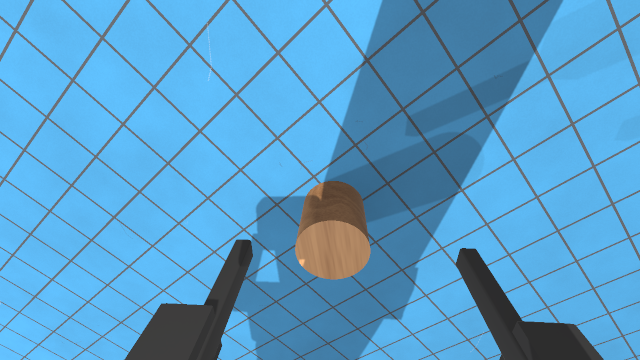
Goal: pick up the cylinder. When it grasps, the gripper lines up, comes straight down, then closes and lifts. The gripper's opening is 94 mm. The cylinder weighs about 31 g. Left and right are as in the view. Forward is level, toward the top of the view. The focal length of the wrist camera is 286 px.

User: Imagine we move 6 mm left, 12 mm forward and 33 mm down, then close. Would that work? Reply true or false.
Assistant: false
